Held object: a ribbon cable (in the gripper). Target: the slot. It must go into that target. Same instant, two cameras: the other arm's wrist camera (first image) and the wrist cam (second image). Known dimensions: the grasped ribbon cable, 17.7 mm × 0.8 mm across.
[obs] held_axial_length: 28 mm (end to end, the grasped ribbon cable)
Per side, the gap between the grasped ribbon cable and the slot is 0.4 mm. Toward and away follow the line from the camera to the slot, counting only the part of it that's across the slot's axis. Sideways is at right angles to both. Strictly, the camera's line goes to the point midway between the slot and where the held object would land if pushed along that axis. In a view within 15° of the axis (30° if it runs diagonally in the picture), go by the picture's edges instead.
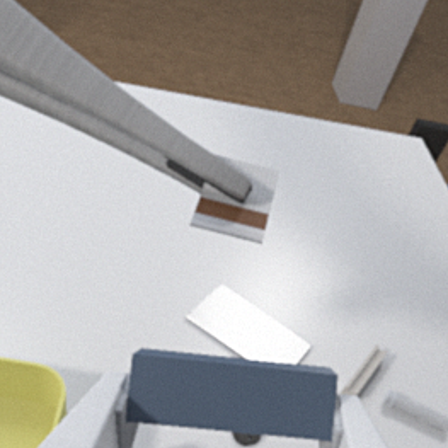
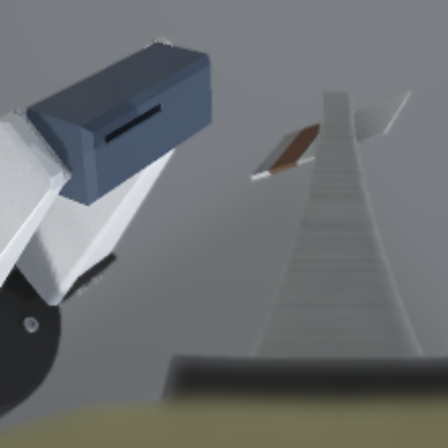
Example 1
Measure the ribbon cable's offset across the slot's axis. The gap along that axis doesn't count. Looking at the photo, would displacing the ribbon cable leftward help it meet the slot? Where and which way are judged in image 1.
Yes
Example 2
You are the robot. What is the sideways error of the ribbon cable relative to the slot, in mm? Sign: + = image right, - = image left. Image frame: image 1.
+2 mm
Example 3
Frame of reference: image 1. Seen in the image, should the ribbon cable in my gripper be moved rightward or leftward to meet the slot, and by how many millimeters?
Leftward, 2 mm
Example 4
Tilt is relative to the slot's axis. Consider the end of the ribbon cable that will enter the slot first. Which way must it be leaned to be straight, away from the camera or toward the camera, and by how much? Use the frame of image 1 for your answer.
Away from the camera, 29.4°
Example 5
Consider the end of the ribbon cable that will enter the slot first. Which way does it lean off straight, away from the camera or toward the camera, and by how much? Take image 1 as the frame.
Toward the camera, 29.4°
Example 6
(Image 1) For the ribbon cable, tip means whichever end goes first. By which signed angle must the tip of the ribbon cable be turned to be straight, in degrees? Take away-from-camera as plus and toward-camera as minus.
+29.4°
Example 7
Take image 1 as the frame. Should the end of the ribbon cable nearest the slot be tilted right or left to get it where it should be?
right
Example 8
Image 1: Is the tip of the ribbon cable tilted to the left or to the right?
The tip is tilted to the left.
